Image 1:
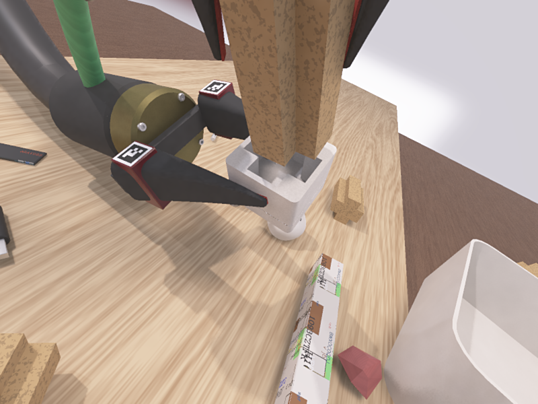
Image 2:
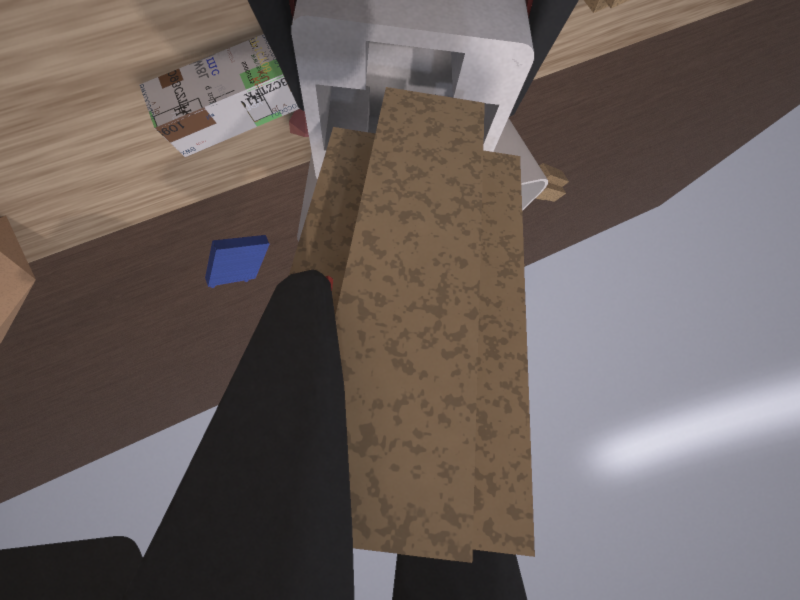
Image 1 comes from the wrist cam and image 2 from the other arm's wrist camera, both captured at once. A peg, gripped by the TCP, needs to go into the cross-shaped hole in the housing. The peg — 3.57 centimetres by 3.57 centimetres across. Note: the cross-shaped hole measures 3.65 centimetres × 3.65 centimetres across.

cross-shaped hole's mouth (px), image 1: x=282, y=154
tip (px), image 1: x=289, y=133
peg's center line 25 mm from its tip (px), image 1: x=287, y=86
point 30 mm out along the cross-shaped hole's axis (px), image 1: x=288, y=103
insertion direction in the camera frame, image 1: [-0.05, 0.53, 0.84]
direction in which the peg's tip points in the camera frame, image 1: [0.08, 0.49, 0.87]
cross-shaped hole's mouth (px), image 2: x=405, y=129
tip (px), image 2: x=421, y=173
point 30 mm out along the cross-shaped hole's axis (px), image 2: x=402, y=250
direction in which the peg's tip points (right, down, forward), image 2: [0.11, -0.88, 0.46]
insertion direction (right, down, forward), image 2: [0.02, -0.92, 0.38]
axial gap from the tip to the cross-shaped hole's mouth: 11.5 mm
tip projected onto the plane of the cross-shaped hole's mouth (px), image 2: x=422, y=132
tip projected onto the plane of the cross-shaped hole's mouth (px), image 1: x=287, y=150
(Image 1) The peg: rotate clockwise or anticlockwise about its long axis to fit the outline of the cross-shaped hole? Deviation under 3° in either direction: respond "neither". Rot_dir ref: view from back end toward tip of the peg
neither
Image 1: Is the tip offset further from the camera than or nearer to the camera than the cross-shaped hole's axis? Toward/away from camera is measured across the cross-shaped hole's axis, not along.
further
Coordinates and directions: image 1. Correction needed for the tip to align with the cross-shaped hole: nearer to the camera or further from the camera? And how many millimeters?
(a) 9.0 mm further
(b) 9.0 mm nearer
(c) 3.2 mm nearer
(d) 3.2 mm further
c
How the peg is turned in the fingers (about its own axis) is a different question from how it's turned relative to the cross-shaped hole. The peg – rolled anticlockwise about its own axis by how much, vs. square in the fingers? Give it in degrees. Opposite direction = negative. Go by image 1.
-31
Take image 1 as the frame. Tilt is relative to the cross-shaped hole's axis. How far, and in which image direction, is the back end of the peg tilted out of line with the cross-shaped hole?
7° to the left
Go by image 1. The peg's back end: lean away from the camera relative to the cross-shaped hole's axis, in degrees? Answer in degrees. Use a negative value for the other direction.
-3
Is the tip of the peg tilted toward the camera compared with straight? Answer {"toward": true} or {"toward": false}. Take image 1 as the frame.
{"toward": false}
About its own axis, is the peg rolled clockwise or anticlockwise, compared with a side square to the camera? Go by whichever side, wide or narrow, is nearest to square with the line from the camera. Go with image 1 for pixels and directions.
clockwise
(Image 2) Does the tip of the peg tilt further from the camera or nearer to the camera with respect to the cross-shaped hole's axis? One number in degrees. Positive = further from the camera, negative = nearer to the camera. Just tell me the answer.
5
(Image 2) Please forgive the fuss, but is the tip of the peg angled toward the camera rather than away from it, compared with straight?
No
